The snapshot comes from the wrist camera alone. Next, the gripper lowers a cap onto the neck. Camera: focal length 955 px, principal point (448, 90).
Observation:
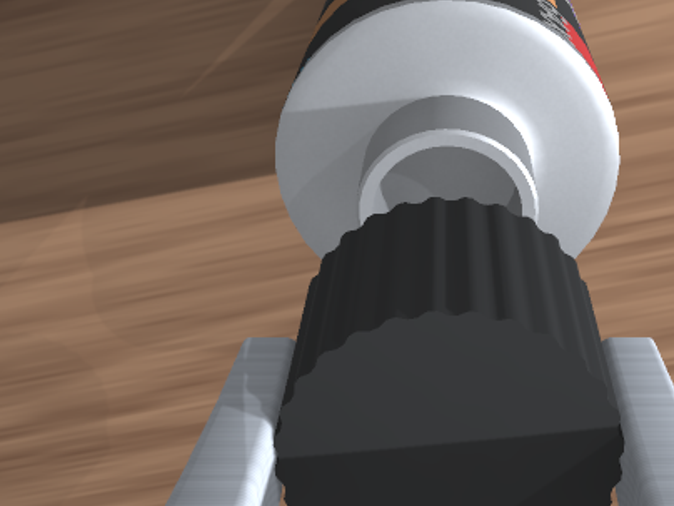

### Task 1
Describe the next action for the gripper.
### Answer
Shift the cap 4.3 mm further from the camera. Then push it straight on.
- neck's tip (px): (447, 213)
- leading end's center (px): (448, 324)
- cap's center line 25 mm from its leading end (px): (449, 459)
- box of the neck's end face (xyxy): [359, 134, 535, 288]
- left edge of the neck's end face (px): (359, 213)
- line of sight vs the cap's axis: 35°
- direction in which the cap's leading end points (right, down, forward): [-0.01, -0.37, 0.93]
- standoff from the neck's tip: 37.3 mm
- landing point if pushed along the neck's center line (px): (448, 191)
